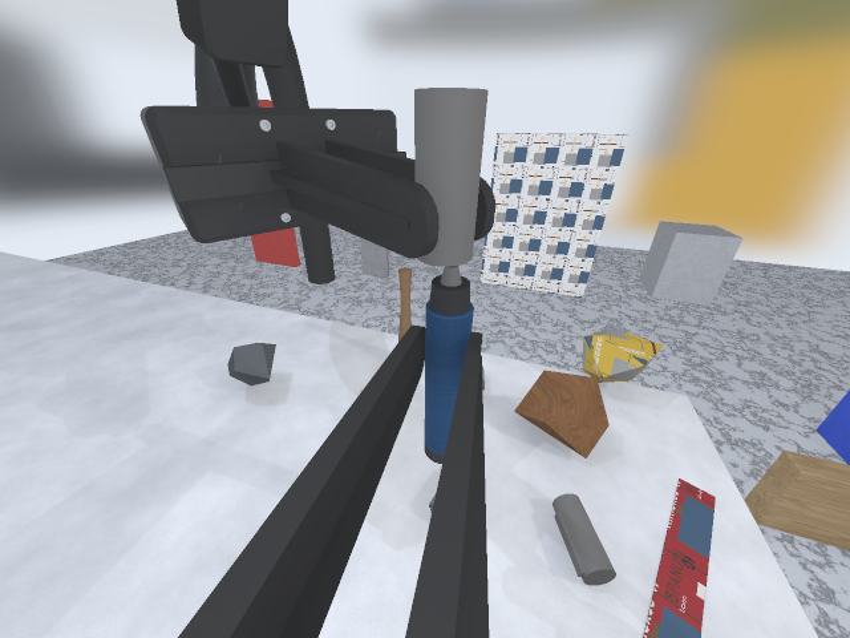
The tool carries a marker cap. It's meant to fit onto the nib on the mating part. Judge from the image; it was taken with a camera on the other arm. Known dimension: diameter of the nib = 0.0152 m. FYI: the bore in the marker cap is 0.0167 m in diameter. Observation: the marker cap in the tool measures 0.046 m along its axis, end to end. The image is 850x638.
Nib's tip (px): (451, 265)
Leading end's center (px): (443, 255)
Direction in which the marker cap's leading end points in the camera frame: [-0.01, 0.84, 0.54]
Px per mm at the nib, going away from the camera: 1.1
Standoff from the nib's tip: 3 mm
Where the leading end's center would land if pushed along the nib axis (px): (443, 265)
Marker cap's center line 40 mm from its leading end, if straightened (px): (449, 116)
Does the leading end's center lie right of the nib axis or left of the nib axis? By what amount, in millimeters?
Left, 3 mm
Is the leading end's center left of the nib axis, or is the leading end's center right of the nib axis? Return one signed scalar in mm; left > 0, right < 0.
3
